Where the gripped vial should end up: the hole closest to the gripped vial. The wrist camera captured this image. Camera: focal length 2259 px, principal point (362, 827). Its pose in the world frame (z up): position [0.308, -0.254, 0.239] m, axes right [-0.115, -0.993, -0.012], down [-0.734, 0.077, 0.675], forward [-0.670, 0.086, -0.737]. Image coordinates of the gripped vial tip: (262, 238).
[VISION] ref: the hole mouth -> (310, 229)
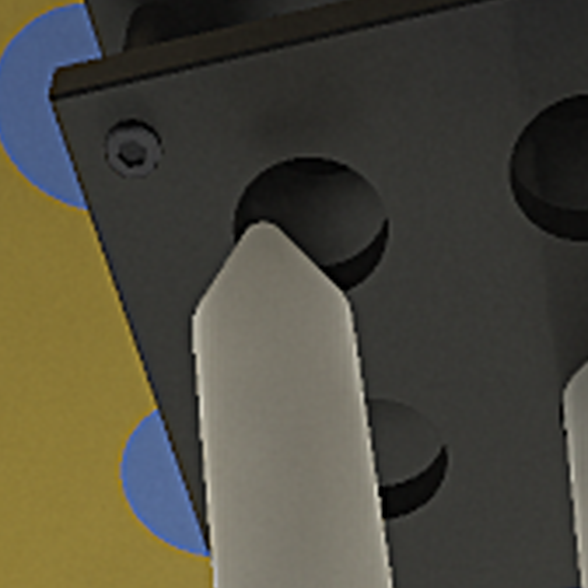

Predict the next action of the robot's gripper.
Tilt the gripped vial's rear end 7 degrees left and 9 degrees closer to the camera, pivoting on its leading end. Shift the gripped vial 4 mm right and 4 mm farther from the camera. Then push it straight in.
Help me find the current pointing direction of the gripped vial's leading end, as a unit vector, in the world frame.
[0.17, 0.09, -0.98]
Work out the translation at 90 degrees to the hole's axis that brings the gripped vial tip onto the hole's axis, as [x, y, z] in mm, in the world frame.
[-4.4, -3.0, 0.0]
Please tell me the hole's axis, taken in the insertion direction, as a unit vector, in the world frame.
[0.00, 0.00, -1.00]
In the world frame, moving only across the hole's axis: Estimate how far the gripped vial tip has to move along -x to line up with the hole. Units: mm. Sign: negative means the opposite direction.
+4
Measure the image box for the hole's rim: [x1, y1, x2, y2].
[233, 157, 387, 298]
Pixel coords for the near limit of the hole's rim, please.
(316, 157)
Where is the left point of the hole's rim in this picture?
(233, 222)
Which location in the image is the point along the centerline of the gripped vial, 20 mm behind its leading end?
(282, 407)
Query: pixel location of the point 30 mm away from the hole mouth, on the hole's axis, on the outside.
(299, 426)
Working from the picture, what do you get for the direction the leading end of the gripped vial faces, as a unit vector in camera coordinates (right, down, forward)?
[-0.10, -0.78, 0.62]
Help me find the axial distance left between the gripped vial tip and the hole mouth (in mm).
9
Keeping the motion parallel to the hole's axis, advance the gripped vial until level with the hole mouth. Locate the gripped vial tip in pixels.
(267, 184)
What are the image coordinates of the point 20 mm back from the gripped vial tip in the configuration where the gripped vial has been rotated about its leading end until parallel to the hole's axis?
(250, 371)
